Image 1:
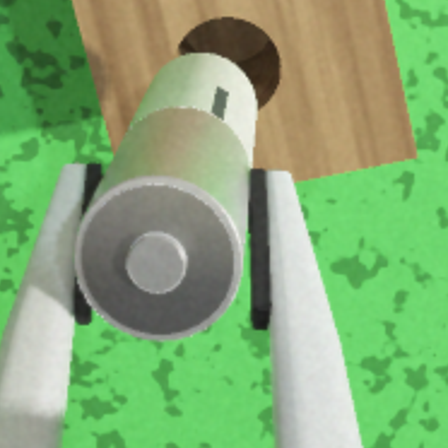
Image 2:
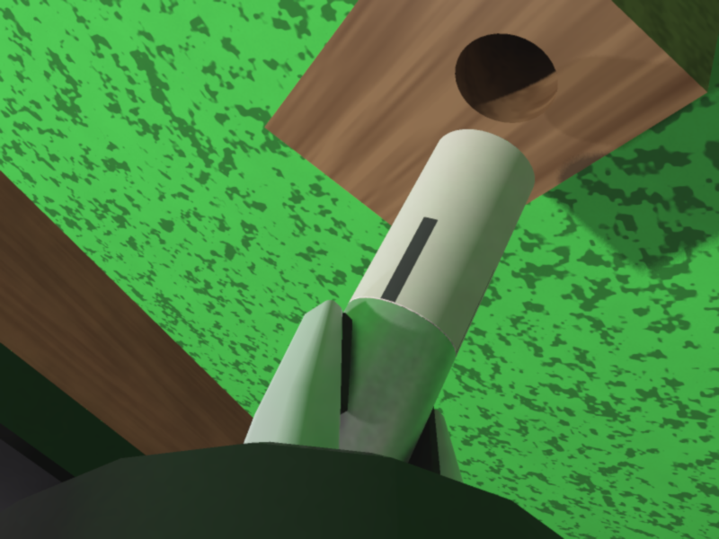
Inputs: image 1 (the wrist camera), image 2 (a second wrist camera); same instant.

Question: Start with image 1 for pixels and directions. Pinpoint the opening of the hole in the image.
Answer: (227, 68)
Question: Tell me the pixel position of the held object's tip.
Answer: (201, 107)
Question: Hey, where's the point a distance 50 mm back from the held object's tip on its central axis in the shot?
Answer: (171, 211)
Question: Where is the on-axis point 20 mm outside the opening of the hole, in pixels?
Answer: (226, 110)
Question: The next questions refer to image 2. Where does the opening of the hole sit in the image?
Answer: (505, 80)
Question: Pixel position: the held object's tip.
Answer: (484, 166)
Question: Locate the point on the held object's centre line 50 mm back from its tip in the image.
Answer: (357, 416)
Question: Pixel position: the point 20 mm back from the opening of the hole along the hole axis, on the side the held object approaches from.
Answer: (473, 148)
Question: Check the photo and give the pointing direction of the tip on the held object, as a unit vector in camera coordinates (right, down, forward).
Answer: [0.44, -0.78, 0.44]
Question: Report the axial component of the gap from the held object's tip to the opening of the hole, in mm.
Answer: 20.0 mm
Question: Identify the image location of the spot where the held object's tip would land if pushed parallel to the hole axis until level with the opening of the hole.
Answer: (514, 98)
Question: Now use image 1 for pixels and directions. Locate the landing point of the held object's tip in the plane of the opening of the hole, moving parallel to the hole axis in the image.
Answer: (204, 65)
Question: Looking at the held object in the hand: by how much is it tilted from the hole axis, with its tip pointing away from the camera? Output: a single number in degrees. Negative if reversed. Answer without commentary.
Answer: 7
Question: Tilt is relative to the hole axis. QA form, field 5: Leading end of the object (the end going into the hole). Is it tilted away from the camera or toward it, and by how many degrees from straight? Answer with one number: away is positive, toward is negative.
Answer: 7°
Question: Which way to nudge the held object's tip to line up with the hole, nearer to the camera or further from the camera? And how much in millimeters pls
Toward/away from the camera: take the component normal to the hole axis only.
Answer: Further, 0.4 mm
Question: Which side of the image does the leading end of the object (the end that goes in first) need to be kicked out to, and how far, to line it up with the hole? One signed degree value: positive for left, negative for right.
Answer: 3°
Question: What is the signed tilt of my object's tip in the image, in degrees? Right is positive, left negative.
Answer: 3°
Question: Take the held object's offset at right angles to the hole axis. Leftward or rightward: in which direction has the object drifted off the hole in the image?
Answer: Leftward
